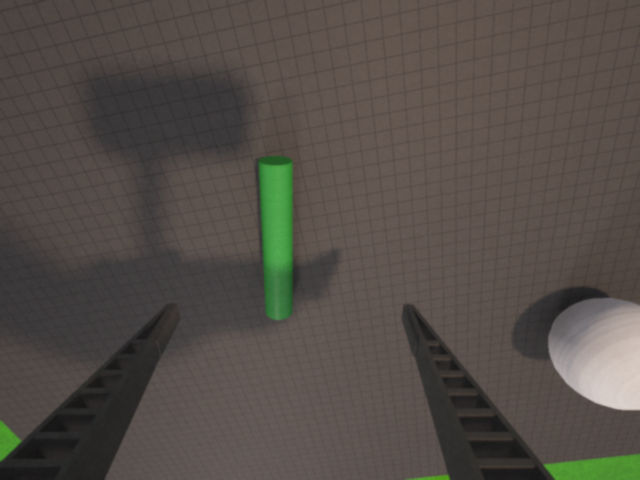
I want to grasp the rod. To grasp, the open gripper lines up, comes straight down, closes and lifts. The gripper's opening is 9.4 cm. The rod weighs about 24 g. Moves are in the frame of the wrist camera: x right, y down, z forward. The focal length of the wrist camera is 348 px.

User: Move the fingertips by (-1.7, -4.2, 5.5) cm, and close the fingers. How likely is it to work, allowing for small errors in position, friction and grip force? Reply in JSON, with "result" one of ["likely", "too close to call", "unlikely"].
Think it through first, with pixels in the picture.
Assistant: Open fingertips: (188, 218) and (350, 219)
Their height above the table: 0.9 cm
Way in: clear.
The fingers overlap it by 0.9 cm from their tips.
Width at the pads: 1.7 cm
Once gripped, the pads press on it head-on.
Weight: about 24 g
Center of mass: (277, 244), 1.7 cm horizontally from the middle of where it's gripped
The pads can hold that.
Answer: {"result": "likely"}

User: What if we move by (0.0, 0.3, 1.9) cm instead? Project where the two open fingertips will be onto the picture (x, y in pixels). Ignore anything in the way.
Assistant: (195, 308) and (392, 309)

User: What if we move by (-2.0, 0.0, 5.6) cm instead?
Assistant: (184, 291) and (346, 292)
